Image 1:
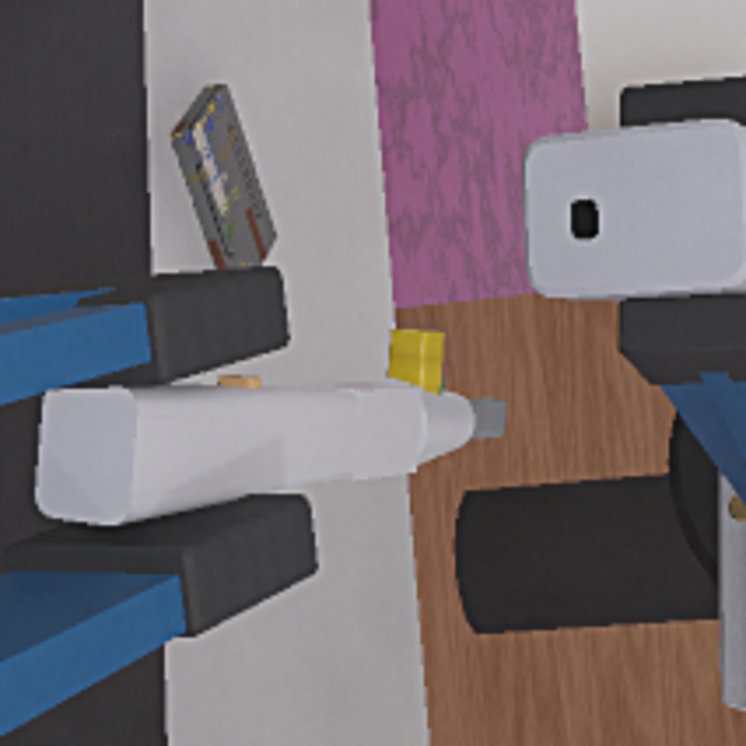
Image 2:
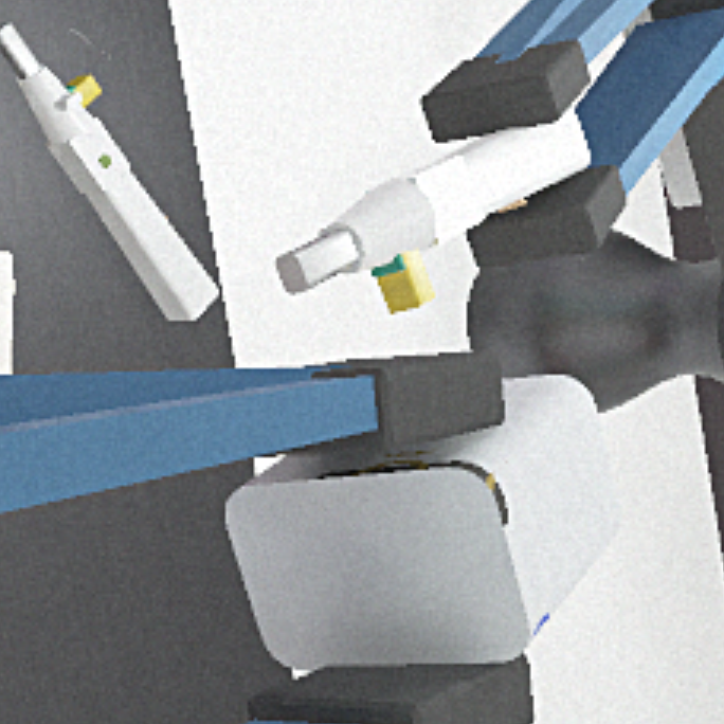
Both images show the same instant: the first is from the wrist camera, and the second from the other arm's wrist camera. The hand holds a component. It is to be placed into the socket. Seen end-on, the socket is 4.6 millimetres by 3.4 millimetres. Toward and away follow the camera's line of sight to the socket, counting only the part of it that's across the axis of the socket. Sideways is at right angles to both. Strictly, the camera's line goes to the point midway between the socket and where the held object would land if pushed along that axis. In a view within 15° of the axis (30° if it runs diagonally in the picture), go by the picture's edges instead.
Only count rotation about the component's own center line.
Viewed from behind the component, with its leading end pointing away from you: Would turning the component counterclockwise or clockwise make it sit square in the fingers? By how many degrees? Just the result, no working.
counterclockwise, 7 degrees
